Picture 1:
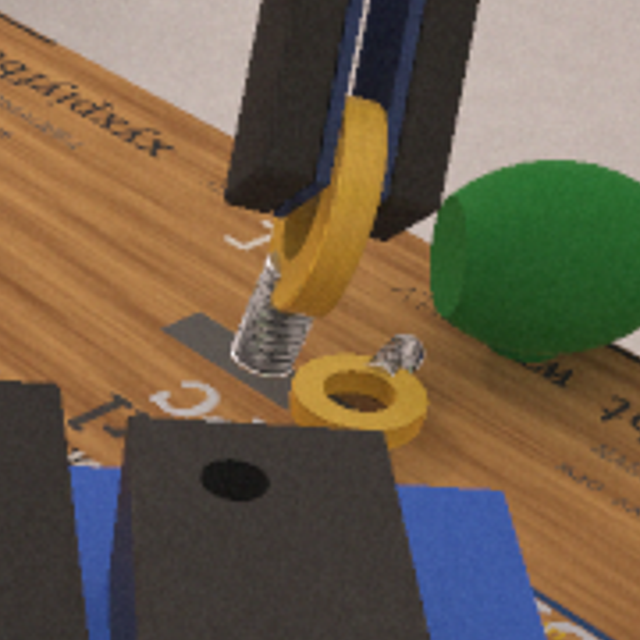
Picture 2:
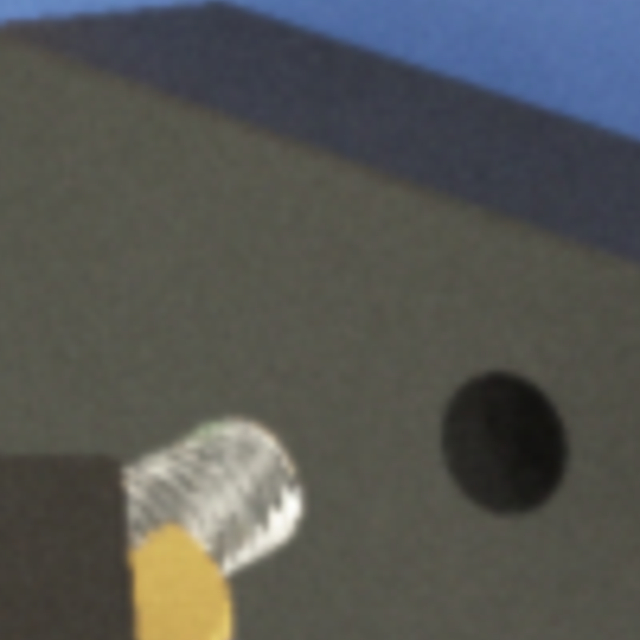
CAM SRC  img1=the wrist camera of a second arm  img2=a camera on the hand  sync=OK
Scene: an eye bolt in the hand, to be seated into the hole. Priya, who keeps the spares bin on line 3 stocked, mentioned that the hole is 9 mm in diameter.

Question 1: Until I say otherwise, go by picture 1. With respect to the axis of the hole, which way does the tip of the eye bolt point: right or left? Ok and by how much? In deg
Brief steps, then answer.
Tip at [260, 360]
30 mm back along its center line: [352, 138]
If it were straight, that would be at [299, 130]
The difference has a component of 53.6 px right
At about 9.23 px/mm, that's 53.6 / 9.23 = 5.8 mm
Its tail end leans asin(5.8 / 30) = 11° that way, so its tip points left
=> 11° left
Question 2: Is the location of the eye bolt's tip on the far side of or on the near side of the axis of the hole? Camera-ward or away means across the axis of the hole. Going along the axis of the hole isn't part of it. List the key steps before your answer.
Picture 1: tip at [260, 360], hole at [234, 480]
Picture 2: tip at [249, 481], hole at [503, 444]
Let g be the gap along the axis, d the offset away from picture 1's camera, and s the offset to the right in picture 1
s ≈ 0.6 mm
In picture 1 it looks 14.5 mm out along the axis: 0.81 g + 0.59 d = 14.5
In picture 2 it looks 14.2 mm out along the axis: 0.55 g - 0.58 d + 0.6 s = 14.2
Solving: g = 20.9 mm, d = -4.1 mm
=> Near side
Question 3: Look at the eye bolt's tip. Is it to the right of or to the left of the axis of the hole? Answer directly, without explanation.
Right
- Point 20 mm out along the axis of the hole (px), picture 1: [256, 348]
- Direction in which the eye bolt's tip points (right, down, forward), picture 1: [-0.23, 0.73, 0.64]
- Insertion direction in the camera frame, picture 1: [-0.04, 0.76, 0.65]
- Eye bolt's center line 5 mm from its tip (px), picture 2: [192, 512]
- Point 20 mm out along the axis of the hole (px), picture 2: [315, 504]
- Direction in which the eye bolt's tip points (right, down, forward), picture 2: [0.68, -0.35, 0.64]
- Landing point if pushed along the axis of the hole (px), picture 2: [448, 420]
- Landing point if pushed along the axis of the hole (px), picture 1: [236, 499]
